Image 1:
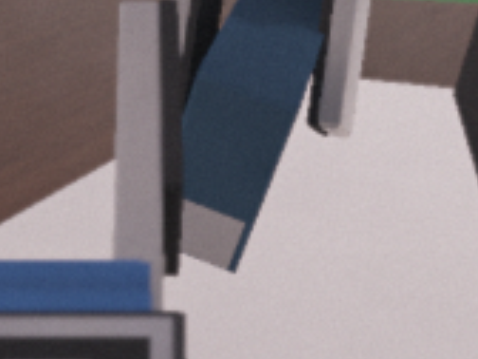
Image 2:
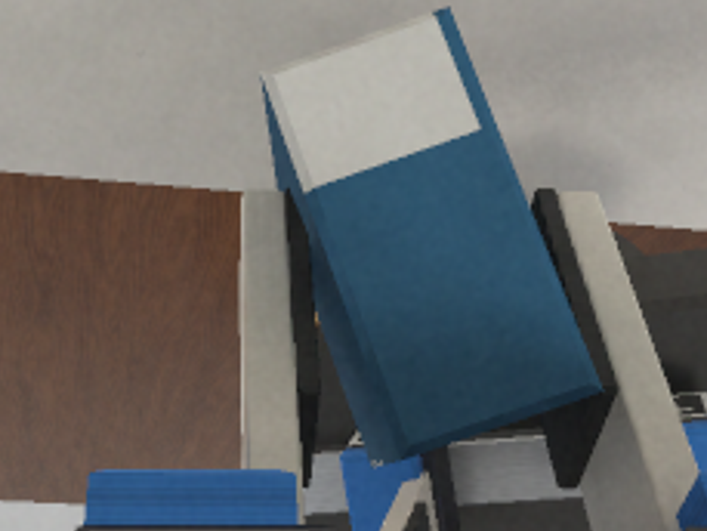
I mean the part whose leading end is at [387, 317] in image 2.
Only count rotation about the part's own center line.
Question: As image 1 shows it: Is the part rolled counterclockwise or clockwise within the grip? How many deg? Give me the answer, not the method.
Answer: Clockwise, 19°
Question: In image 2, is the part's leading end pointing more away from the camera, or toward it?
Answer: Away
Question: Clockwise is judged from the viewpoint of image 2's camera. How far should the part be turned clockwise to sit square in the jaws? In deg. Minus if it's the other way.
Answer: 19
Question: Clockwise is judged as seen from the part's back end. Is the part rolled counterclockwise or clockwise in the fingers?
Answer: Counterclockwise
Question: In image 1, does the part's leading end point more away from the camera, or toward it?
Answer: Toward
